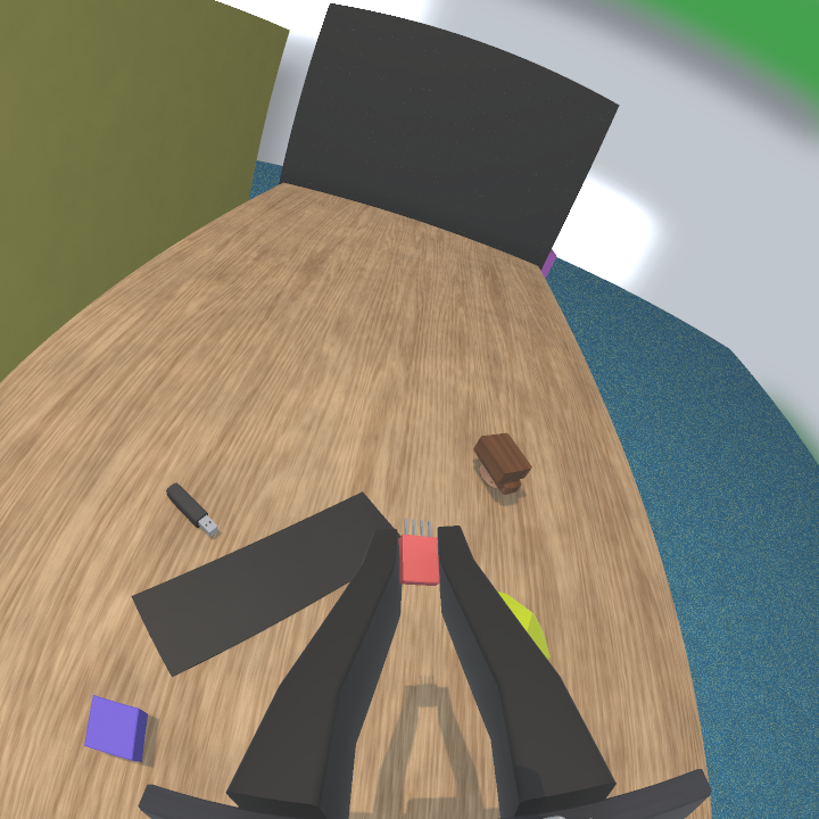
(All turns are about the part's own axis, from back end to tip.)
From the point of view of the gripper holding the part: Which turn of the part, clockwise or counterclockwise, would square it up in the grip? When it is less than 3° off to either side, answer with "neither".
Counterclockwise

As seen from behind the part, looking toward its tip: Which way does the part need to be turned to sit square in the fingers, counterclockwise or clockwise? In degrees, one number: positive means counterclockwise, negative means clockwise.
22

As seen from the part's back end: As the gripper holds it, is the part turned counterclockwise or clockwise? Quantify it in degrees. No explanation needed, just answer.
22° clockwise

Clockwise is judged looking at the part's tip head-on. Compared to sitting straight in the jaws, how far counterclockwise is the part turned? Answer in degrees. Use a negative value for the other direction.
22
